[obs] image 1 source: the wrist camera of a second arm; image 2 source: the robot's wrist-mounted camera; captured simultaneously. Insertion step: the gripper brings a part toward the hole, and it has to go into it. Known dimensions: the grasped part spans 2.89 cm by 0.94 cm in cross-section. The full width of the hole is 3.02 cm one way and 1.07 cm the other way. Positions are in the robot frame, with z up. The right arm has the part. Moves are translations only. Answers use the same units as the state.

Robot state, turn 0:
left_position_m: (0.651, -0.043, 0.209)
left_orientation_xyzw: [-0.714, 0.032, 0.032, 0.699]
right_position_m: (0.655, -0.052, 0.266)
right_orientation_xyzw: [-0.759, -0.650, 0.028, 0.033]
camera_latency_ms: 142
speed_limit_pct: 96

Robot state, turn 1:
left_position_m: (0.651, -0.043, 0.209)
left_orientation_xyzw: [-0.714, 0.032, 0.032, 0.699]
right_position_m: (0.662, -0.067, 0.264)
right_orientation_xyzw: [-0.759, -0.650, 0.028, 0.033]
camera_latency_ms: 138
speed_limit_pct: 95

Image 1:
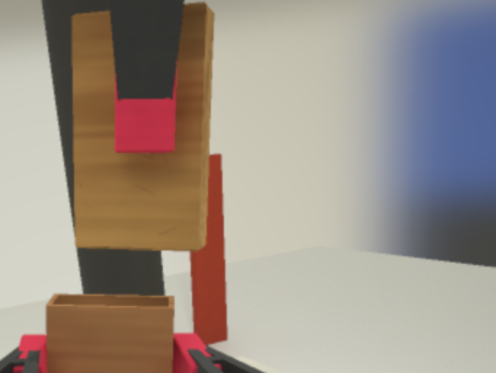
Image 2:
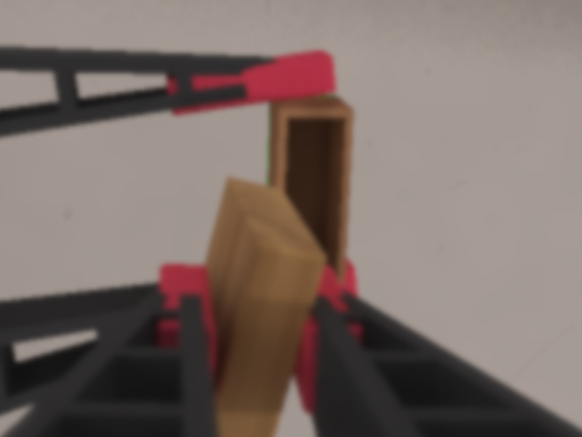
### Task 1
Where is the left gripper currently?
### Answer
(0.651, -0.043, 0.209)
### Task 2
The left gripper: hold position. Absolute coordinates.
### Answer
(0.651, -0.043, 0.209)
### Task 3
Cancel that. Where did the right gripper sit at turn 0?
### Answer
(0.655, -0.052, 0.266)
